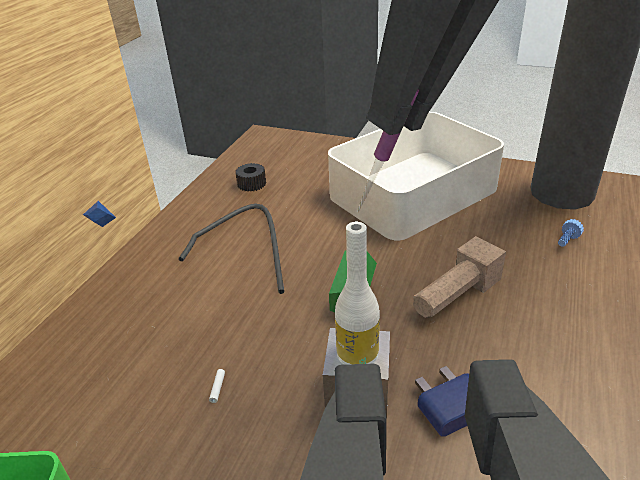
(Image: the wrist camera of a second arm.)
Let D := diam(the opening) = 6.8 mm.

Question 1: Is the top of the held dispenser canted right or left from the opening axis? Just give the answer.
right

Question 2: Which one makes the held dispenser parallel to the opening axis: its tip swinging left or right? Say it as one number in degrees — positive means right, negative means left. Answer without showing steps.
20

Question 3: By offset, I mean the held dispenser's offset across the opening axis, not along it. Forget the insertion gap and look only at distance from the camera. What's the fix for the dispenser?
Move it away from the camera.

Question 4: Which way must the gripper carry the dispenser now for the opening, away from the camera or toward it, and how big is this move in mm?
Away from the camera, 2.1 mm.

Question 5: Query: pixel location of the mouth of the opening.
(356, 227)

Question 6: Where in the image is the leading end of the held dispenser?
(357, 211)

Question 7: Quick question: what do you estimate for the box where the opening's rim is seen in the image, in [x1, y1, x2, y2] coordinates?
[350, 223, 361, 230]

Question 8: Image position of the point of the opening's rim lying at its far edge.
(356, 223)

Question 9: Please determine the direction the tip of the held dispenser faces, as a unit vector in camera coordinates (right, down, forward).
[-0.30, 0.77, 0.56]

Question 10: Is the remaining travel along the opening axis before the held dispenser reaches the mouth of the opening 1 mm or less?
no

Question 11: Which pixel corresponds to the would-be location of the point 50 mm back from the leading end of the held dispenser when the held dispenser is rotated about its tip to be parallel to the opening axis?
(357, 134)

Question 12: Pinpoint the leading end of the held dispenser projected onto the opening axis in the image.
(356, 210)

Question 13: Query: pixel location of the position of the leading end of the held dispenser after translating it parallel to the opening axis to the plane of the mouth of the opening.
(357, 229)

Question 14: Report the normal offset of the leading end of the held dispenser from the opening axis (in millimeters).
2.3 mm
